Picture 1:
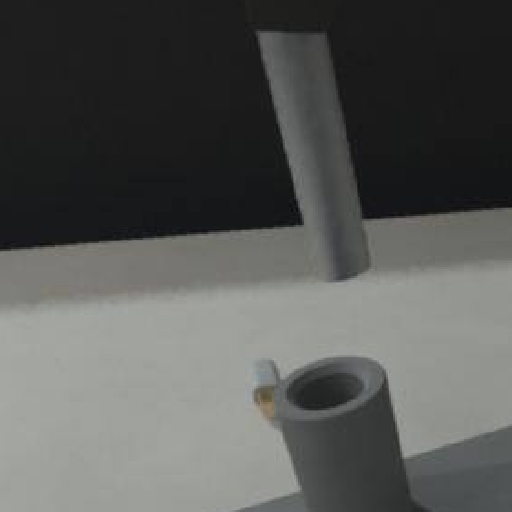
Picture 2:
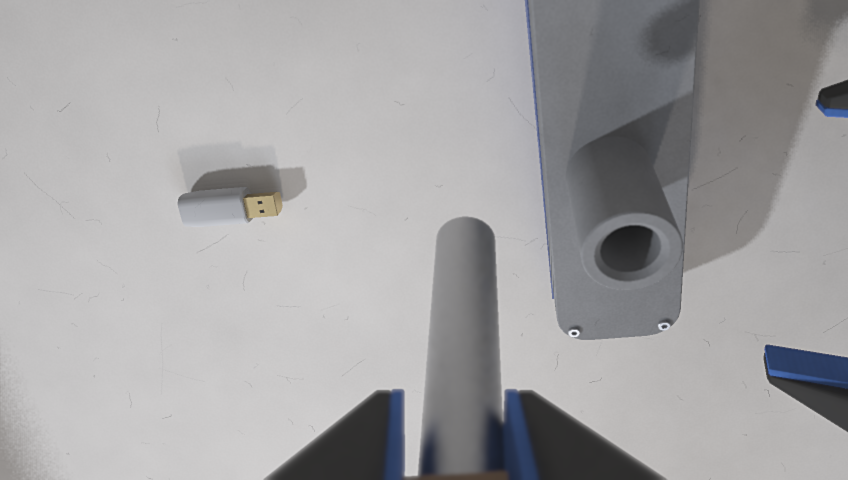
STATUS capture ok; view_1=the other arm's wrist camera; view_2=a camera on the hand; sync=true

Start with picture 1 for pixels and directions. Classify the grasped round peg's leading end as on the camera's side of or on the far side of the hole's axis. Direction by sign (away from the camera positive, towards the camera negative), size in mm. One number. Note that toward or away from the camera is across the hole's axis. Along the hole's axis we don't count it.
41.0

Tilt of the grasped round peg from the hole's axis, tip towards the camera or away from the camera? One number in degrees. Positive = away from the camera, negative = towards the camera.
0

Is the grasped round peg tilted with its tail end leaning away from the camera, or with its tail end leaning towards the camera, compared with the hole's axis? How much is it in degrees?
0°

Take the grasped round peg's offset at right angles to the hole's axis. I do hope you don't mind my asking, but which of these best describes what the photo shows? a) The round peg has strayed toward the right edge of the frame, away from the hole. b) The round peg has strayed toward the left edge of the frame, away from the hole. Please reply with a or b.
a

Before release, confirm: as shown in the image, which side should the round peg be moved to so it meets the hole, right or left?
Left
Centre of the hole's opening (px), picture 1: (327, 385)
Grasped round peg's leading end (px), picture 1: (343, 269)
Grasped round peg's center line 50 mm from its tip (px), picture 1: (294, 45)
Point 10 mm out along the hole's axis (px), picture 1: (317, 343)
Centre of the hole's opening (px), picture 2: (631, 253)
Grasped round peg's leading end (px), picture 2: (465, 240)
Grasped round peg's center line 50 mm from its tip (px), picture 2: (462, 407)
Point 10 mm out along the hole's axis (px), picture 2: (639, 278)
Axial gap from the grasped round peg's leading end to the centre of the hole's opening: 7.7 mm
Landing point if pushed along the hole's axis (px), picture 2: (466, 222)
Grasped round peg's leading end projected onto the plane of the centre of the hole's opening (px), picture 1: (349, 297)
